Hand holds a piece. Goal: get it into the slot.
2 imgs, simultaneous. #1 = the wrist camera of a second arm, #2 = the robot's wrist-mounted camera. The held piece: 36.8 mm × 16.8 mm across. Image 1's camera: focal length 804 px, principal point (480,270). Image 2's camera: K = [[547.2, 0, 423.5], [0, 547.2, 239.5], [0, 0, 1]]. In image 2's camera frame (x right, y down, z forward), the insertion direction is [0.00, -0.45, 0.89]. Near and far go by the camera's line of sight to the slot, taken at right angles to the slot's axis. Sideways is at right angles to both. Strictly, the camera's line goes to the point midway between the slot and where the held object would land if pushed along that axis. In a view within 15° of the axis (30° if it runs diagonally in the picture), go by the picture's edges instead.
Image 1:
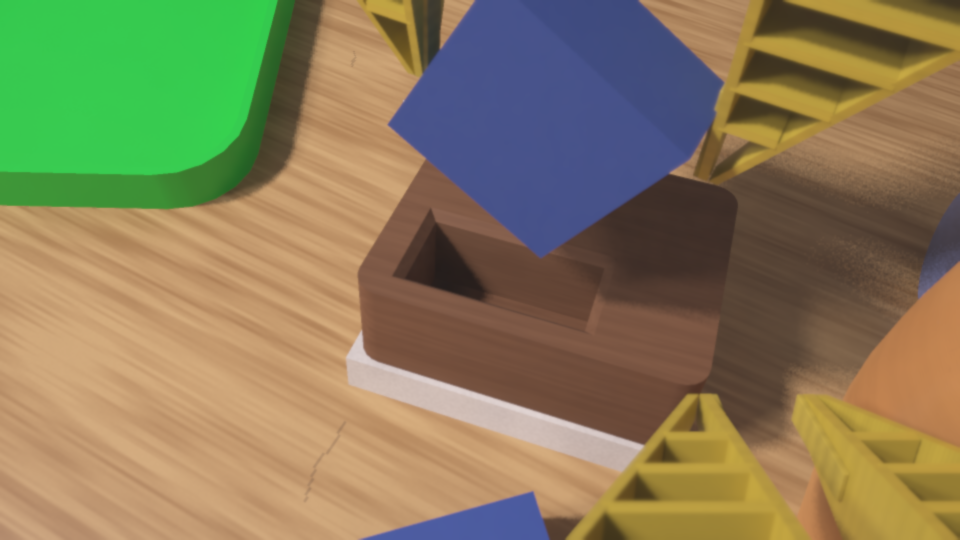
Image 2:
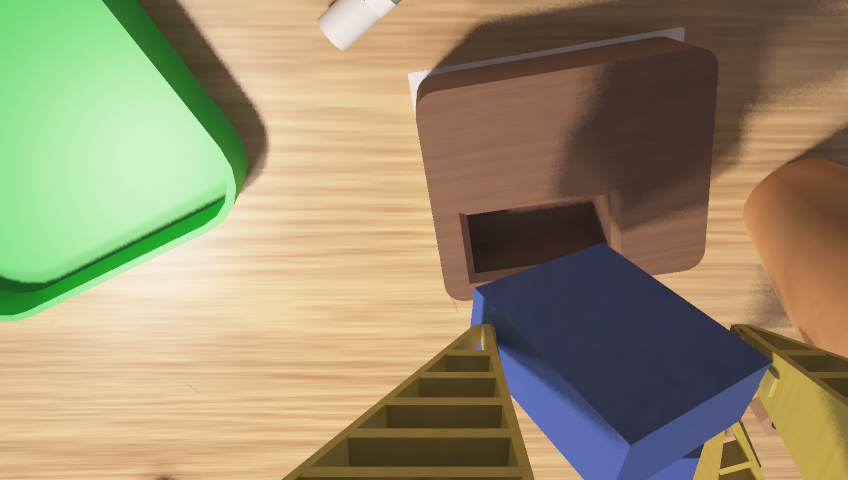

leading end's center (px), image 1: (488,163)
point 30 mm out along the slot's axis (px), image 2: (567,298)
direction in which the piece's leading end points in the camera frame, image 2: [-0.50, -0.51, 0.71]
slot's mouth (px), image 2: (541,238)
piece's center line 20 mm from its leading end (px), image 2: (600,348)
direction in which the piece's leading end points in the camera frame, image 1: [-0.43, 0.31, 0.85]
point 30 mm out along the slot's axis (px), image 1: (520,153)
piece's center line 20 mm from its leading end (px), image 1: (540,112)
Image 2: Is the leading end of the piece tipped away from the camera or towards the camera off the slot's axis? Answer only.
towards
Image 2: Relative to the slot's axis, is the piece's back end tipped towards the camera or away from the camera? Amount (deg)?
20° away
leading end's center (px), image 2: (537,292)
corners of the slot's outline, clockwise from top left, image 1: (436,215), (606,261), (586,325), (404,272)
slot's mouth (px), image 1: (507,266)
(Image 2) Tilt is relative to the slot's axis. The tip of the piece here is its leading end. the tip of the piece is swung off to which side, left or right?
left
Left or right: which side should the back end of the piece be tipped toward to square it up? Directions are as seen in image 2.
Left
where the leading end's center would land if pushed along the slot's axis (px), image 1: (480,259)
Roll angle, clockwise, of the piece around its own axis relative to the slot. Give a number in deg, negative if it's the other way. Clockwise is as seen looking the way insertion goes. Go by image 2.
+9
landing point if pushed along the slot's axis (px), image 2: (520,241)
